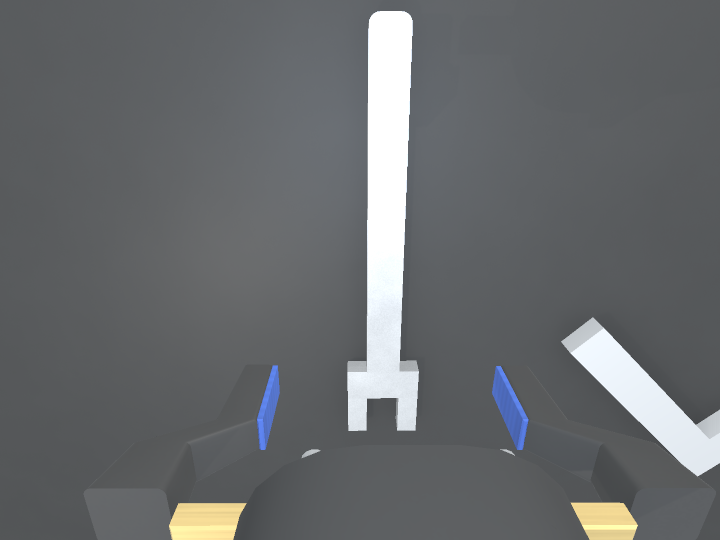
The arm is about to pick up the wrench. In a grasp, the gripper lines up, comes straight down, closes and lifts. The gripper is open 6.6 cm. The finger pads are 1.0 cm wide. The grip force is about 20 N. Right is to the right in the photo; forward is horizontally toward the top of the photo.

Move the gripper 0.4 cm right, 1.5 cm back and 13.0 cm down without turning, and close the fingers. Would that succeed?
Yes

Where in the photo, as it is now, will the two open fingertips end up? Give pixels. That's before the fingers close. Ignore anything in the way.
(322, 266) and (434, 267)

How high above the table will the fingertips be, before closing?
0.8 cm

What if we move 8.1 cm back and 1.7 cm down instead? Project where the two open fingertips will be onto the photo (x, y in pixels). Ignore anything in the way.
(299, 517) and (459, 517)

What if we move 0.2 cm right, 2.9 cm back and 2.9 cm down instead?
(302, 394) and (469, 394)

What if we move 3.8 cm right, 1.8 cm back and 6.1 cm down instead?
(388, 330) and (534, 330)
